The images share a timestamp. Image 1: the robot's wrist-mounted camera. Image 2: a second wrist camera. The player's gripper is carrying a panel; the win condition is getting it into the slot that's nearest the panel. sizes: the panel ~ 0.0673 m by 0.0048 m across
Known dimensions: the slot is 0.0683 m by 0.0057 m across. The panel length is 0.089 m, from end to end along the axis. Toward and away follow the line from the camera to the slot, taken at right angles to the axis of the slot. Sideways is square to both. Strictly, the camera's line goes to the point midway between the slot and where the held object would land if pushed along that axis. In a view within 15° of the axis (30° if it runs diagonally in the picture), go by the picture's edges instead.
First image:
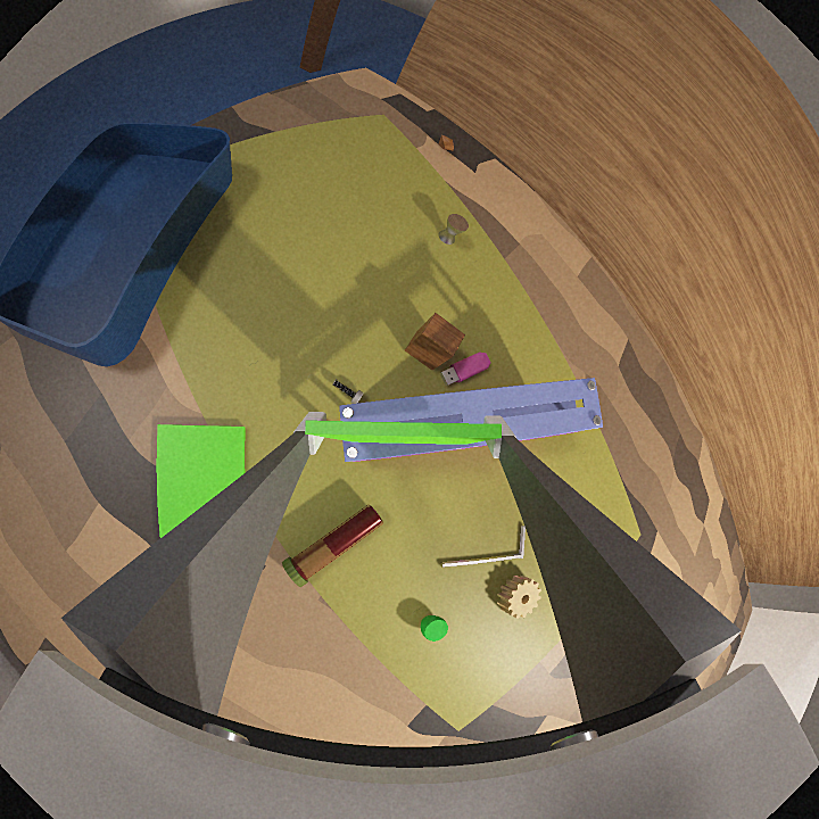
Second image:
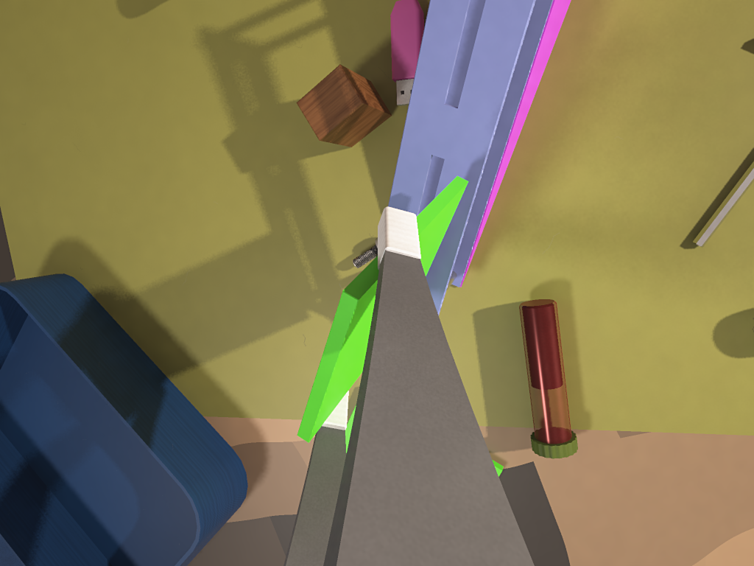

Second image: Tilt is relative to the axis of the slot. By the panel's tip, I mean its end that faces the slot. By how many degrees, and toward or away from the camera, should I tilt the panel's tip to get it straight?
2.4 degrees, away from the camera.
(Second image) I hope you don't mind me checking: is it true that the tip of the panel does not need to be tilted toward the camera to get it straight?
Yes
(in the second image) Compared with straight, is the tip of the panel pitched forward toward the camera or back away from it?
The tip is pitched forward toward the camera.
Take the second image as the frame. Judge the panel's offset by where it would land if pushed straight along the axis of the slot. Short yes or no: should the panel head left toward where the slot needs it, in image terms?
Yes
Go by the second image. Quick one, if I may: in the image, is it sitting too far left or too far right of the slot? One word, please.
right
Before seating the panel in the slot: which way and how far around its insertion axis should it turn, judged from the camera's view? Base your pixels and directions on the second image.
counterclockwise 8.0°
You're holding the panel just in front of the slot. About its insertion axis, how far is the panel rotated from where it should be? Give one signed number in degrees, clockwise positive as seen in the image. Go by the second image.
+8.0°
